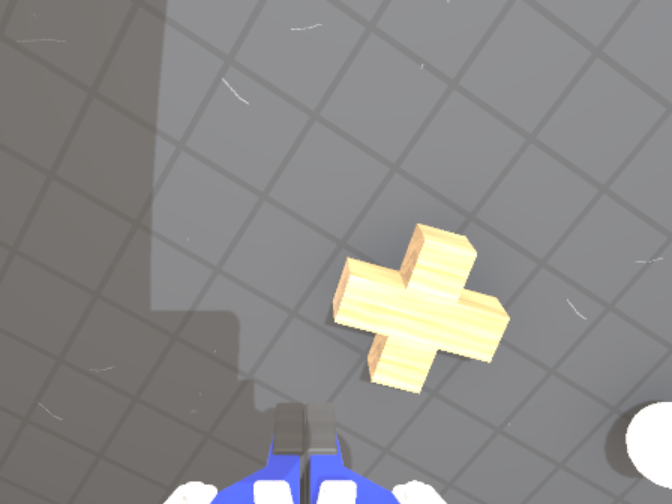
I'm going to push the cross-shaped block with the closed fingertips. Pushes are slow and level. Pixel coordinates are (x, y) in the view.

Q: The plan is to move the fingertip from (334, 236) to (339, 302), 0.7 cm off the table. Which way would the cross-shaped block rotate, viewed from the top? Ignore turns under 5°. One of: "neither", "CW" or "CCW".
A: CCW
